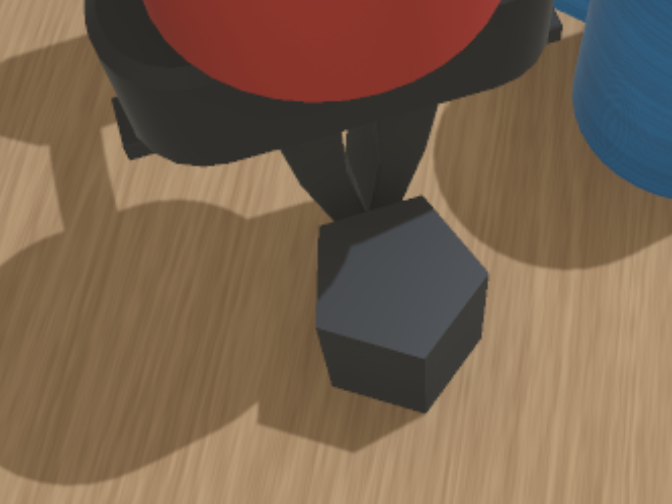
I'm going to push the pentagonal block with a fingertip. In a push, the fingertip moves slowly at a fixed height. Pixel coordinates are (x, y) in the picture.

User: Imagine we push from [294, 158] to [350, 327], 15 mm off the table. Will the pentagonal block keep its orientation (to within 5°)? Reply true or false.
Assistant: false
